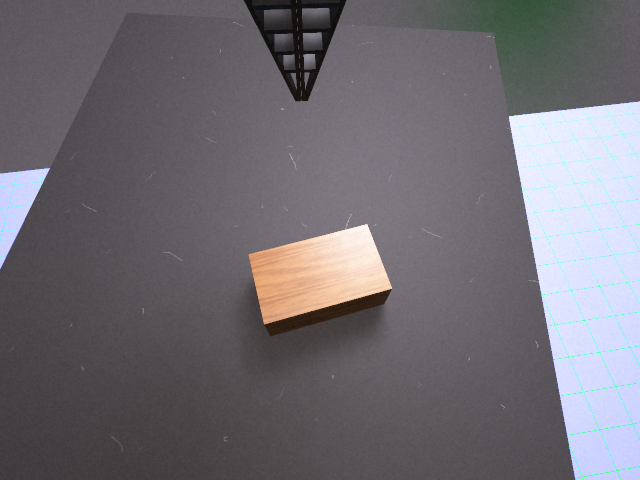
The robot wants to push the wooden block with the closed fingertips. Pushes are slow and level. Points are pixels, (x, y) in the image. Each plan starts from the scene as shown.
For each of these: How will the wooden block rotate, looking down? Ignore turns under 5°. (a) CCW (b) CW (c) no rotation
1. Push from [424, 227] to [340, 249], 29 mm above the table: a
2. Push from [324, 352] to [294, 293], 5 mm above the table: b
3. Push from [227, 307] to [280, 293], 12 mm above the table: c
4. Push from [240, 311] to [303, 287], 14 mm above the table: c
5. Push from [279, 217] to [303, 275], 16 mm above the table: a
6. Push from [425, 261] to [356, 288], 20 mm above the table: b
